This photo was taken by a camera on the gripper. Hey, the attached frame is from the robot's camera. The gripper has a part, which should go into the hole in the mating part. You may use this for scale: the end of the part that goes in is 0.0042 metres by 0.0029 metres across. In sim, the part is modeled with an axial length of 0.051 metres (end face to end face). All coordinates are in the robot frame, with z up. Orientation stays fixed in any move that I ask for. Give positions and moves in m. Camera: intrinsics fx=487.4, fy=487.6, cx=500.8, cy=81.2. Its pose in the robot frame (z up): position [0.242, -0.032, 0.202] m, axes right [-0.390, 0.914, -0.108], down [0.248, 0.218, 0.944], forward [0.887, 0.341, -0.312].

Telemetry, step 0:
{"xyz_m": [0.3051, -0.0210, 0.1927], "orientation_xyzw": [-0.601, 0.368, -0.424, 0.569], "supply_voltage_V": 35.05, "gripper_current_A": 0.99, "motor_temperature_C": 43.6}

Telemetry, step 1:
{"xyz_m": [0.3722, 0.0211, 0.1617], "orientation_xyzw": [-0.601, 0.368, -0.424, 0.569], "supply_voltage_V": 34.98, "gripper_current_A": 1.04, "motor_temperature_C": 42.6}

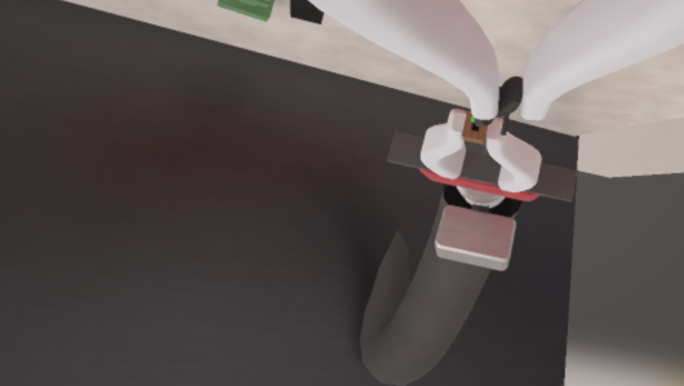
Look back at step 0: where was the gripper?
[0.3051, -0.0210, 0.1927]
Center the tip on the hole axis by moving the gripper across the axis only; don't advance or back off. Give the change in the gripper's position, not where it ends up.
[0.0002, -0.0005, -0.0009]
